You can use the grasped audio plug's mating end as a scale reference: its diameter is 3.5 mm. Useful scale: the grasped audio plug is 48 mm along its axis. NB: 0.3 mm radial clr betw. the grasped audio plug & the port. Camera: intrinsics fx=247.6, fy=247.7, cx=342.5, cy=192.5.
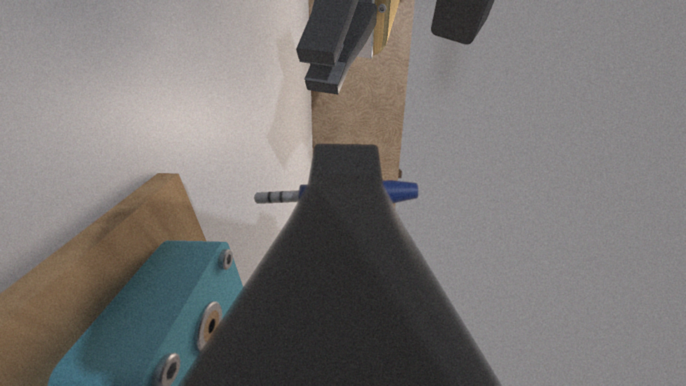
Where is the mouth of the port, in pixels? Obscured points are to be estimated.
x=211, y=325
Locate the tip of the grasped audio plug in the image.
x=255, y=198
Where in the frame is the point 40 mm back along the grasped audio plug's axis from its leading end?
x=390, y=191
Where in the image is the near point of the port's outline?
x=208, y=327
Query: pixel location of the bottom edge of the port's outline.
x=210, y=333
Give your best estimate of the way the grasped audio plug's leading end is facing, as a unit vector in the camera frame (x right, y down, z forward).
[-1.00, 0.05, 0.07]
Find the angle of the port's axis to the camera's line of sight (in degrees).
65°
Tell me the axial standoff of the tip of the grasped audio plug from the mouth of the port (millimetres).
11.8 mm
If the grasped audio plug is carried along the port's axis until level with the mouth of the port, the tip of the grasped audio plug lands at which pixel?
x=216, y=197
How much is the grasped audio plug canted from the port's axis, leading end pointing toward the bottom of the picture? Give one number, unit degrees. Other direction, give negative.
3
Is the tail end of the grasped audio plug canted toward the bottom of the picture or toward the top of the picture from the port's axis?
up
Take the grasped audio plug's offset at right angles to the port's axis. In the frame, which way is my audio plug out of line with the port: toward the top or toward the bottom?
top
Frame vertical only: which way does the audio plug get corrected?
Toward the bottom
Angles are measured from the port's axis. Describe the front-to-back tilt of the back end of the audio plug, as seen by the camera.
Leaning toward the camera
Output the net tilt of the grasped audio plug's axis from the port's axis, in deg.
5°
